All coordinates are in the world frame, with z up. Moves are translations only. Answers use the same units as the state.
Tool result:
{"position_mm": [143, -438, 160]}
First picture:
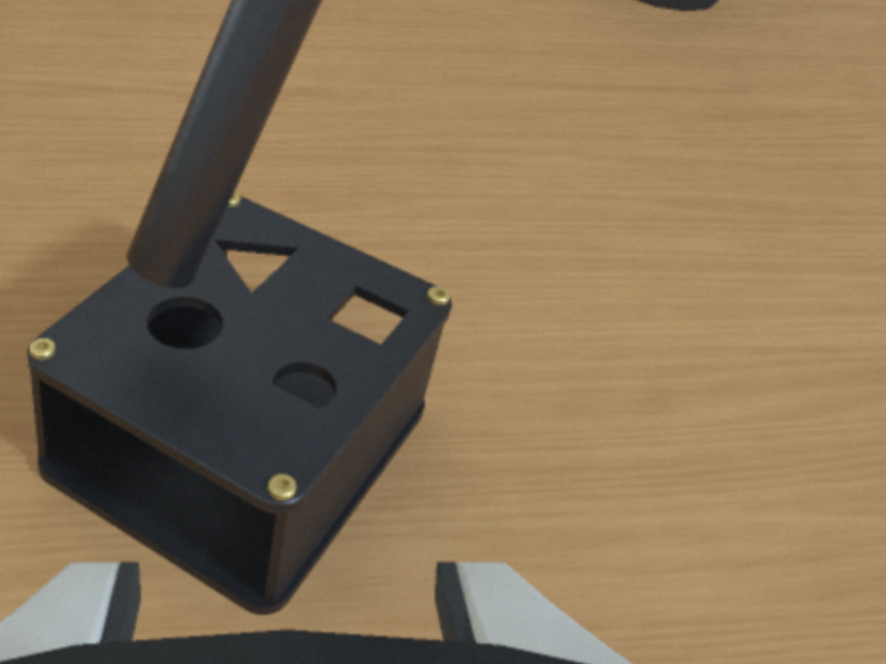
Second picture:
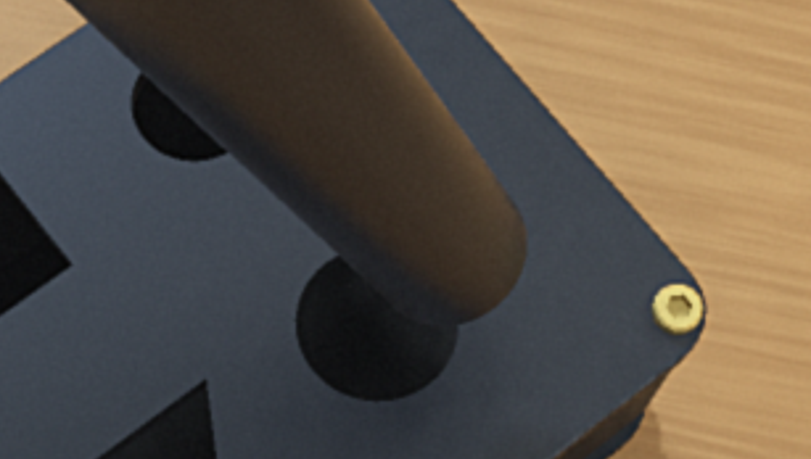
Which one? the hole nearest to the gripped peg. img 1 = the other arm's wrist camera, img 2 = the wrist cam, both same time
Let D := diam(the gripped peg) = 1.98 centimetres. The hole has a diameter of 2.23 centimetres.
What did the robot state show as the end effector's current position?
[143, -438, 160]
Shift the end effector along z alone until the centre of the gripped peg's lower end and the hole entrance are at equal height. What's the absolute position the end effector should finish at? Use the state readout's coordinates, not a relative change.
[143, -438, 136]
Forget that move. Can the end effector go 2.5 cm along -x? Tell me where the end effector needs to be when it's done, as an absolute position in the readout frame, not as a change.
[118, -438, 160]
